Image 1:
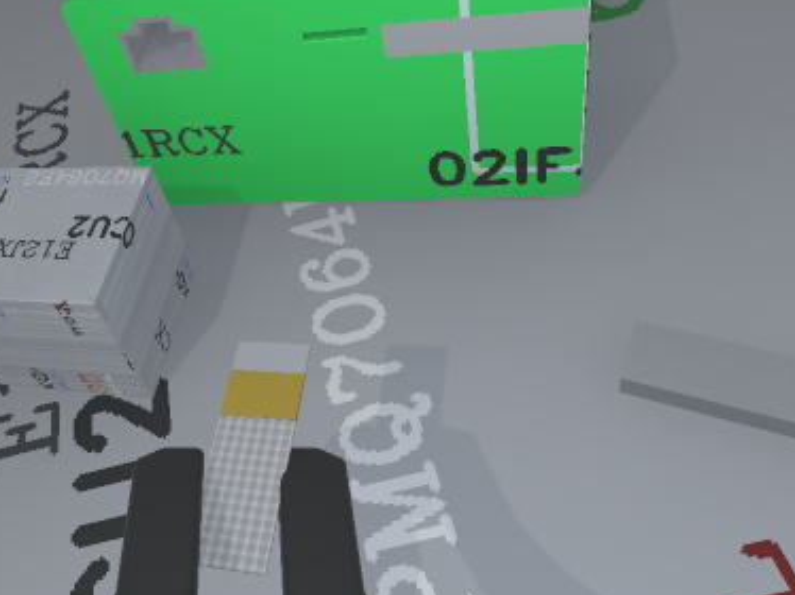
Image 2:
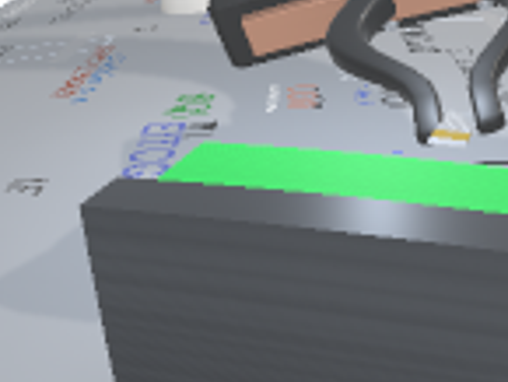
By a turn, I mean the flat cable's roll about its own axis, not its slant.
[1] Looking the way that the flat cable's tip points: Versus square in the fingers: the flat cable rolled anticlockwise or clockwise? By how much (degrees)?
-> 16° anticlockwise
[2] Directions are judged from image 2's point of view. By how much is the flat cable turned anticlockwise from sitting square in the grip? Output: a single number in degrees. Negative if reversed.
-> -16
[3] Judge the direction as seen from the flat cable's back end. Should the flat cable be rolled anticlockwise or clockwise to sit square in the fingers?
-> clockwise
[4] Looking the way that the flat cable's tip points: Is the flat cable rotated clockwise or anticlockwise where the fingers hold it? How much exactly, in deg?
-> 16° anticlockwise
